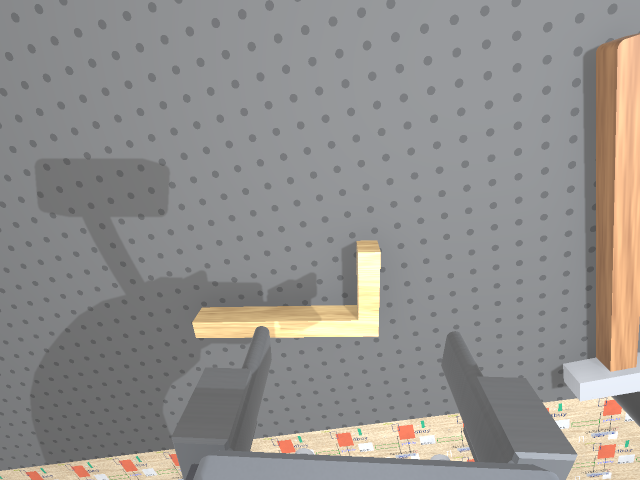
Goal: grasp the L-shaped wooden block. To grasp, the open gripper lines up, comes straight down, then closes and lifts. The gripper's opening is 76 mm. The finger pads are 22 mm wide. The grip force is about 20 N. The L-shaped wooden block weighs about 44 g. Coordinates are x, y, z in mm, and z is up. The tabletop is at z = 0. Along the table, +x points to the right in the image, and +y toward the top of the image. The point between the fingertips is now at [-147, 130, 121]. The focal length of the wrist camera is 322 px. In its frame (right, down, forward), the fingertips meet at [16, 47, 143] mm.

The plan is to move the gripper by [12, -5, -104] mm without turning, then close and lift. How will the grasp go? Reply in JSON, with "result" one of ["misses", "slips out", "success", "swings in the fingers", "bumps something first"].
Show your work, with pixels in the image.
Open fingertips: [313, 253] and [416, 254]
Their height above the table: 17 mm
Way in: clear.
The fingers overlap it by 5 mm from their tips.
Width at the pads: 16 mm
Once gripped, the pads press on it head-on.
Weight: about 44 g
Center of mass: [308, 310], 72 mm horizontally from the middle of where it's gripped
The pads can hold that.
Answer: {"result": "success"}
